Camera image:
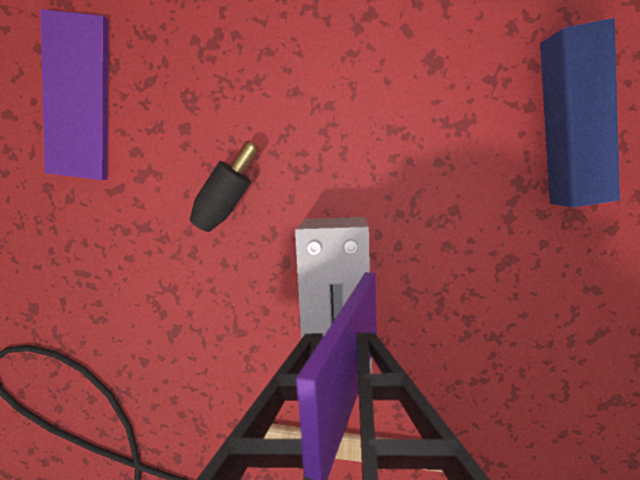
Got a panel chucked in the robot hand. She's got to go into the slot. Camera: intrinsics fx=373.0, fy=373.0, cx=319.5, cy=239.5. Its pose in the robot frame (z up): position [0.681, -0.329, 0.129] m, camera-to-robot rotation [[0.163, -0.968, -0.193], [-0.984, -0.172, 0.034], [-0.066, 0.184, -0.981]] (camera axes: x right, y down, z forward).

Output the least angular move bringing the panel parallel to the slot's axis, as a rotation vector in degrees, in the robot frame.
[14, 6, 0]

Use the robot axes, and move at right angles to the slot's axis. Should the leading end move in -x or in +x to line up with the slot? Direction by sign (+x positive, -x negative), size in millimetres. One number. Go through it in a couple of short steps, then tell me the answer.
Move right ≈ -10.2 mm, along [0.24, -0.97, 0.00]
Move away from the camera ≈ 4.6 mm, along [-0.97, -0.24, 0.00]
x: -10.2 × 0.24 + 4.6 × -0.97 = -6.9 mm
=> -6.9

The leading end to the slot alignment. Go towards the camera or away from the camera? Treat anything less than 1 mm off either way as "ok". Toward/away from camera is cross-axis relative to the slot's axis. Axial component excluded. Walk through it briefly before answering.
Leading end at (371, 306), slot at (337, 319)
Gap along the axis ≈ 3.2 mm
Pushed straight in, it lands at (370, 303)
Its miss has a component of 14.8 px towards the camera
Scale that way ≈ 3.18 px/mm
Offset = 14.8 / 3.18 = 4.7 mm
=> Away

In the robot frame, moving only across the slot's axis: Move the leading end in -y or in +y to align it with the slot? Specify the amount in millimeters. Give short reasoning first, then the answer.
Move right ≈ -10.2 mm, along [0.24, -0.97, 0.00]
Move away from the camera ≈ 4.6 mm, along [-0.97, -0.24, 0.00]
y: -10.2 × -0.97 + 4.6 × -0.24 = 8.8 mm
=> 8.8 mm +y

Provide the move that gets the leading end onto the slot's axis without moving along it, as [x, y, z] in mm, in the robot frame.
[-6.9, 8.8, 0.0]

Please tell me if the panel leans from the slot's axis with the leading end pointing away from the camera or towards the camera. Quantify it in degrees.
2° towards

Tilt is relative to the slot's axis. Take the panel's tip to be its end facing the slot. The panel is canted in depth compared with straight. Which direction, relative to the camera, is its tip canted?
Toward the camera

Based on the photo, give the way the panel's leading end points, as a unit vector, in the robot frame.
[0.10, -0.24, -0.97]

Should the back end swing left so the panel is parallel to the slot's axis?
No

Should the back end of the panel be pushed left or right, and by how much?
Right, 15°

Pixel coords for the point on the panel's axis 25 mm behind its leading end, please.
(350, 350)

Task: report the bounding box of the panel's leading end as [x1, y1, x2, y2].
[365, 271, 377, 340]

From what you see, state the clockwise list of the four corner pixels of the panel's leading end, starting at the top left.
(365, 271), (375, 272), (377, 340), (367, 339)

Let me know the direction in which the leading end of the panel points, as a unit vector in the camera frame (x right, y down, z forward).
[0.31, -0.23, 0.92]

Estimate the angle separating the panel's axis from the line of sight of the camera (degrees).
26

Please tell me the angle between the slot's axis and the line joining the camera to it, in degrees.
23

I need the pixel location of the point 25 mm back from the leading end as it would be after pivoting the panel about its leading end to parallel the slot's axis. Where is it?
(379, 347)
